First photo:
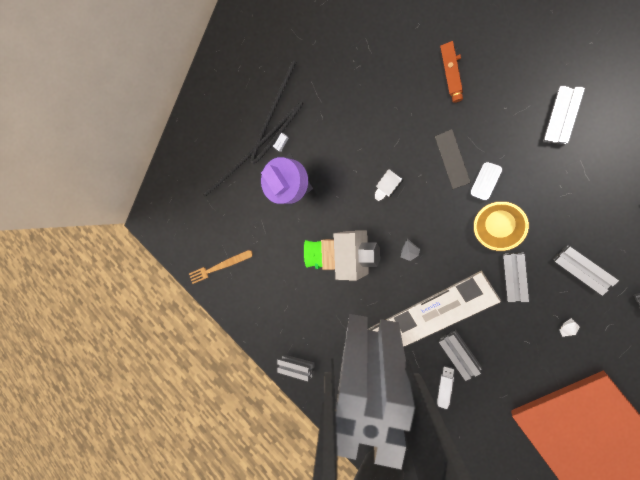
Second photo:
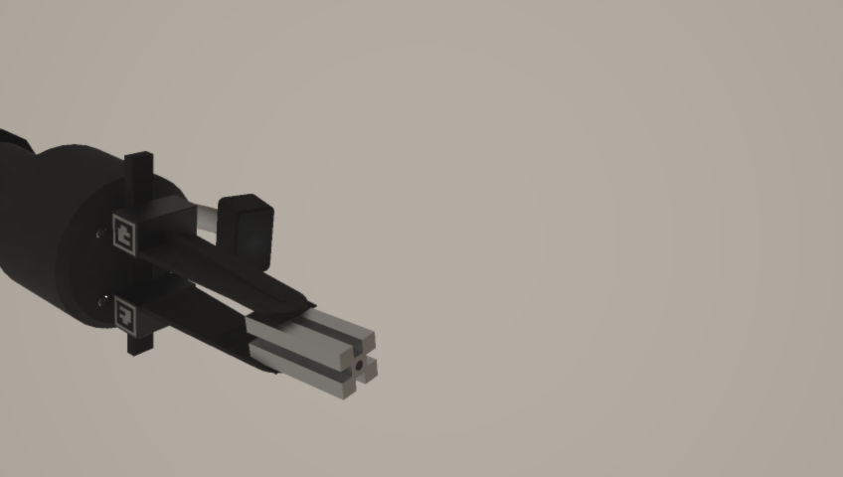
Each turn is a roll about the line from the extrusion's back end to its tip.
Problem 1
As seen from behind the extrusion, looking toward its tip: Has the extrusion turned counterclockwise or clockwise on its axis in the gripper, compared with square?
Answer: clockwise

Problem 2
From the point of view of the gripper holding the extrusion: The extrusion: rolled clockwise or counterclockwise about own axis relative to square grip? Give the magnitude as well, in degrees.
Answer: clockwise, 7°

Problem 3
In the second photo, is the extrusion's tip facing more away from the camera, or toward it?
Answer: toward

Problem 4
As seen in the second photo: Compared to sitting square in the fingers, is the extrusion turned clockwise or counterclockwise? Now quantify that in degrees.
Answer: counterclockwise, 7°
